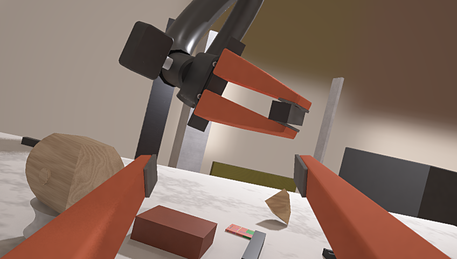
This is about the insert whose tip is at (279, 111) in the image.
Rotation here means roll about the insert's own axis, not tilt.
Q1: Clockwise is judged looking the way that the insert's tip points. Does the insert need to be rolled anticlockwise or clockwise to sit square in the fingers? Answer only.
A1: Anticlockwise
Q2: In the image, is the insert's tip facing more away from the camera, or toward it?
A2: Toward
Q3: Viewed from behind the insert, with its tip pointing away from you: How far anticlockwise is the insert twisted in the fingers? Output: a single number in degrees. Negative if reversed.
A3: -12
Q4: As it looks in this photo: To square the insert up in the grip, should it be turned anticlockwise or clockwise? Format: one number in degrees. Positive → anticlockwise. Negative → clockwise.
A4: -12
